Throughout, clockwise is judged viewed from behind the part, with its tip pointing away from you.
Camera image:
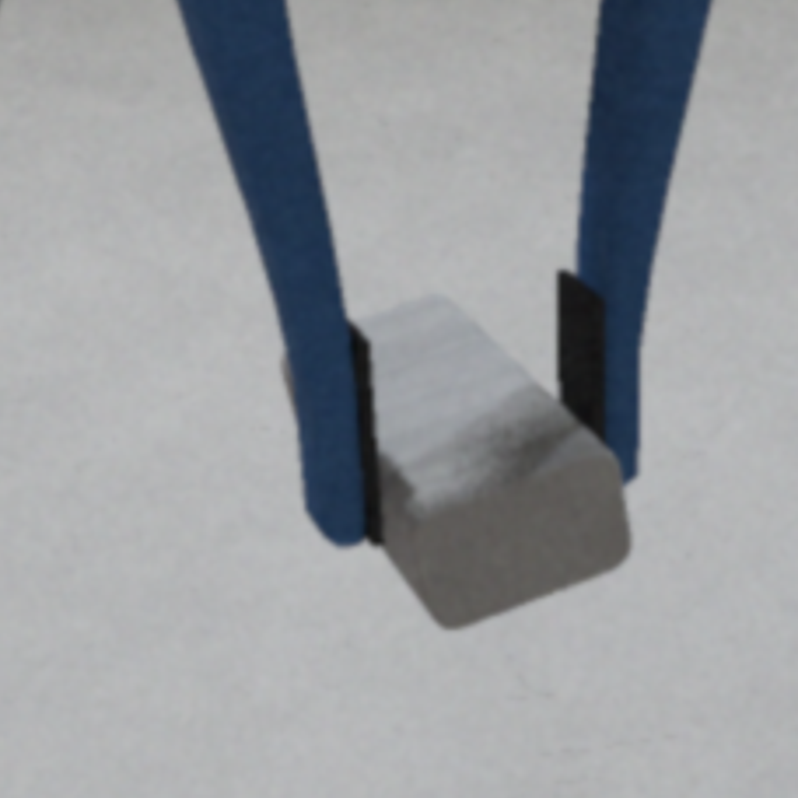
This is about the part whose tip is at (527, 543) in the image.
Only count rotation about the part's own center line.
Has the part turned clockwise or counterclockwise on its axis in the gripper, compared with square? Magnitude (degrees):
Clockwise, 10 degrees
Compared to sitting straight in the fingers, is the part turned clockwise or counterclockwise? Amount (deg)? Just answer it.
Clockwise, 10 degrees
